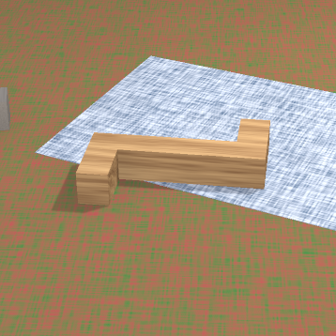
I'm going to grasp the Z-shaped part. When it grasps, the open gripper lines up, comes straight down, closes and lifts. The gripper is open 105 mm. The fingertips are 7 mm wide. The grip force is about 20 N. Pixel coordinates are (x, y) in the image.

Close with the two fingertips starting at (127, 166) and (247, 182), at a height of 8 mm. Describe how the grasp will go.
A finger hits the Z-shaped part on the way in.
